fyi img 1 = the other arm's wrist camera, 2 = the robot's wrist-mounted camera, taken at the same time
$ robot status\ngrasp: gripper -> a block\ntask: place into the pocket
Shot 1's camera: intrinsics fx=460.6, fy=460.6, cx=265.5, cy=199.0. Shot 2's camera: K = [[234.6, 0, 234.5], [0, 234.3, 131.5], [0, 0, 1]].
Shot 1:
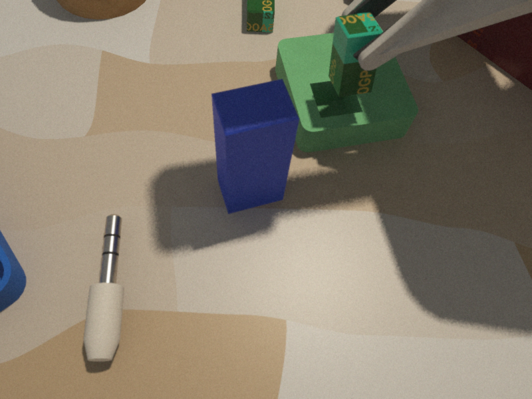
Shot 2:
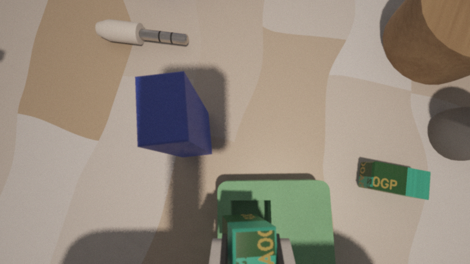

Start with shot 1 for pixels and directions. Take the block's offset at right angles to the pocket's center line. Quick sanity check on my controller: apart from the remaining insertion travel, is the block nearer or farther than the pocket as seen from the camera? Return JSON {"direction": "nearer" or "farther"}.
{"direction": "nearer"}
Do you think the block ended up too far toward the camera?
Yes
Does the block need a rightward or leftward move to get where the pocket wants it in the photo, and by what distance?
Leftward, 4 mm
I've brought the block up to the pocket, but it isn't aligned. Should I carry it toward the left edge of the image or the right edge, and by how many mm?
The left edge, 4 mm
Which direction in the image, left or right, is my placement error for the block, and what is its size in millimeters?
Right, 4 mm
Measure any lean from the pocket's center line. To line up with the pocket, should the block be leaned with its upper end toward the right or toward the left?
Its upper end should be leaned toward the right.
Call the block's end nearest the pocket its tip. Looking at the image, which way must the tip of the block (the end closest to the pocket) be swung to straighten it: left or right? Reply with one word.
left
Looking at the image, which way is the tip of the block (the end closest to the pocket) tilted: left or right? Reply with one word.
right
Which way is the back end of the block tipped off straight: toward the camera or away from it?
The back end is tipped away from the camera.
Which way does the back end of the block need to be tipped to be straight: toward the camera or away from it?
The back end needs to be tipped toward the camera.
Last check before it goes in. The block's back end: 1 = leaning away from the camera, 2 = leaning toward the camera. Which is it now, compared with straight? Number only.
1
